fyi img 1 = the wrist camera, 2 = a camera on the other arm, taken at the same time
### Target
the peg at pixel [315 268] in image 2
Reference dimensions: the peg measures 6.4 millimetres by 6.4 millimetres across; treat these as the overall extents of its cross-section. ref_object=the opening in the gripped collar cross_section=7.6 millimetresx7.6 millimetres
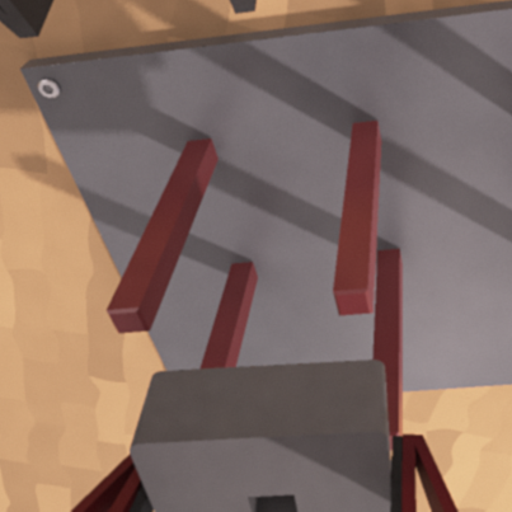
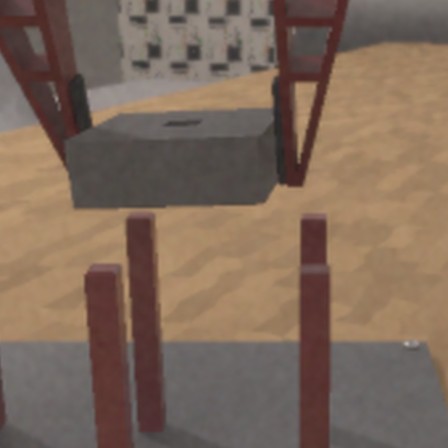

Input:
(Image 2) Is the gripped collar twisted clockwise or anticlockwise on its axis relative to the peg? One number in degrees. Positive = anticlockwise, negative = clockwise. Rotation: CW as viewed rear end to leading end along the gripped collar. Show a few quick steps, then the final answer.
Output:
Across its leading end, its midline runs from [101, 188] to [278, 183]
Matched to the peg, that would run from [98, 190] to [278, 181]
So it's rolled about 6° clockwise
Answer: -6
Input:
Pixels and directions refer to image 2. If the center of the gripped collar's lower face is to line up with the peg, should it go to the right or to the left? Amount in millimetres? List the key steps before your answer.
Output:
Leading end at [188, 185], peg at [315, 268]
Gap along the axis ≈ 12.7 mm
Pushed straight on, it lands at [191, 242]
Its miss has a component of 123.2 px to the left
Scale that way ≈ 4.75 px/mm
Offset = 123.2 / 4.75 = 25.9 mm
Answer: right, 25.9 mm
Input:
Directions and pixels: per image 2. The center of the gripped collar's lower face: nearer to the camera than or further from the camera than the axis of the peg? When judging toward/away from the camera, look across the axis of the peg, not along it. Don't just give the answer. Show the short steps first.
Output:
Image 2: leading end at [188, 185], peg at [315, 268]
Image 1: leading end at [281, 434], peg at [127, 323]
Let g be the gap along the axis, d the offset away from image 2's camera, and s the offset to the right in image 2
s ≈ -25.9 mm
In image 2 it looks 17.7 mm out along the axis: 0.95 g + 0.3 d + 0.02 s = 17.7
In image 1 it looks 32.9 mm across the axis (right is positive): 0.63 d - 0.78 s = 32.9
Solving: g = 12.8 mm, d = 20.2 mm
Answer: further
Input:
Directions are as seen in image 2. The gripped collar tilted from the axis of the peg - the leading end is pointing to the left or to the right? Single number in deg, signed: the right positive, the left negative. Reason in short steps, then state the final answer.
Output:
Leading end at [188, 185]
10 mm back along its center line: [184, 139]
If it were straight, that would be at [186, 139]
The difference has a component of 2.6 px to the left
At about 4.74 px/mm, that's 2.6 / 4.74 = 0.5 mm
Its rear end leans asin(0.5 / 10) = 3° that way, so its leading end points to the right
Answer: 3
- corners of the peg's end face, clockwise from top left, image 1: [108, 314], [136, 312], [145, 331], [118, 333]
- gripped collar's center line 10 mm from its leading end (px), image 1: [276, 488]
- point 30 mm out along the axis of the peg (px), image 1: [59, 477]
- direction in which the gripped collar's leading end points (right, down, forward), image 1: [-0.03, -0.55, 0.84]
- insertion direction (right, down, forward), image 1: [0.02, -0.55, 0.83]
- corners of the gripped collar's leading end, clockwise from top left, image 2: [70, 210], [126, 170], [288, 164], [265, 205]
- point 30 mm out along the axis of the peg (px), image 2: [315, 118]
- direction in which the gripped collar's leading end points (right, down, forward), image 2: [0.05, 0.95, 0.32]
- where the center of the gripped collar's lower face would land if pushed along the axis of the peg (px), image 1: [291, 376]
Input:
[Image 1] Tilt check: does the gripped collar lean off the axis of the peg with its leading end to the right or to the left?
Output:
left
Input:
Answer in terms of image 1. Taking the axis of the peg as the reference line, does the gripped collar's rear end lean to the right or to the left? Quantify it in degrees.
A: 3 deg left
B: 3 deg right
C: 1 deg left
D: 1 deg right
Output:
B
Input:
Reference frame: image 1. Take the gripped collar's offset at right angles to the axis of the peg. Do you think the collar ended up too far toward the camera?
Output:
No
